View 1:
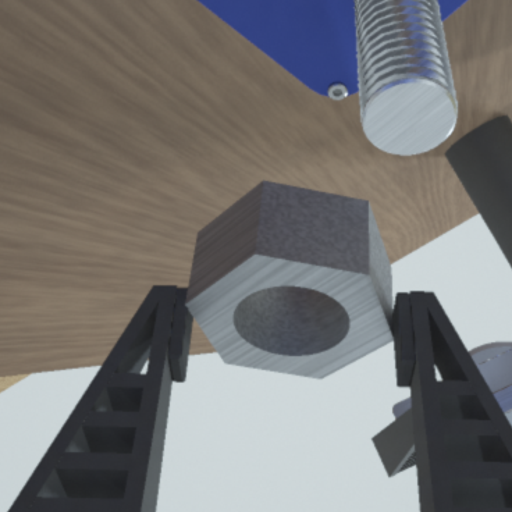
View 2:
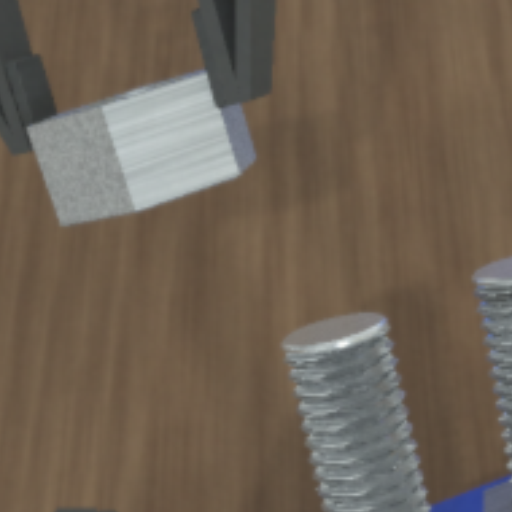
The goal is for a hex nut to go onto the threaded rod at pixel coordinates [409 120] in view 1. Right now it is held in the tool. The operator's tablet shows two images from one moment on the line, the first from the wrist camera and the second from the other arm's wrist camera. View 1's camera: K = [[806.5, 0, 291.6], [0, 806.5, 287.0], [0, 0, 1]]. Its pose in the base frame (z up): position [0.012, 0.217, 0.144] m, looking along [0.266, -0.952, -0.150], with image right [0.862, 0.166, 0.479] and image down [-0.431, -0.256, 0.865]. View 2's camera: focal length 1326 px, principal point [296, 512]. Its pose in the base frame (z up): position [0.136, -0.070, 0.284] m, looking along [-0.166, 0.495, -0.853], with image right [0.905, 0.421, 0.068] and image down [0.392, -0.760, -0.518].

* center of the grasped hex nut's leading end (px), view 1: [296, 249]
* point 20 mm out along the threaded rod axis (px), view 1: [417, 187]
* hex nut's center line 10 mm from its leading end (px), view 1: [293, 291]
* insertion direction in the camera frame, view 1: [0.02, -0.76, 0.65]
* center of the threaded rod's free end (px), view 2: [332, 328]
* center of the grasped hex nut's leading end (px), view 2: [161, 192]
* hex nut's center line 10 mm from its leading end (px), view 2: [142, 135]
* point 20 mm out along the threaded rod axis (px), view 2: [306, 217]
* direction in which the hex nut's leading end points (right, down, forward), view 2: [0.28, 0.89, 0.35]
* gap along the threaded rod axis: 30 mm
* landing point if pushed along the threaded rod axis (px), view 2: [206, 355]
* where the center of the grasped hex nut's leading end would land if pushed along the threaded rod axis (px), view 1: [298, 146]

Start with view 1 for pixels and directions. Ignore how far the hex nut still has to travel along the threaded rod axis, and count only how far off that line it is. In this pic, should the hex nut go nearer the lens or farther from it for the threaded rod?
Nearer

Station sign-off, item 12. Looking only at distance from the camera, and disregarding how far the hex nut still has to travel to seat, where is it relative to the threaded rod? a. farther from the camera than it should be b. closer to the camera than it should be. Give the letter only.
a

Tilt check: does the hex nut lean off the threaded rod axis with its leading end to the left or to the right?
right

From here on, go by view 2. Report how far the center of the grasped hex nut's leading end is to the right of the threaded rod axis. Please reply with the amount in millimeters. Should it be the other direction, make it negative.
-23

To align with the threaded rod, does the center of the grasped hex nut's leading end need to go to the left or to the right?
right
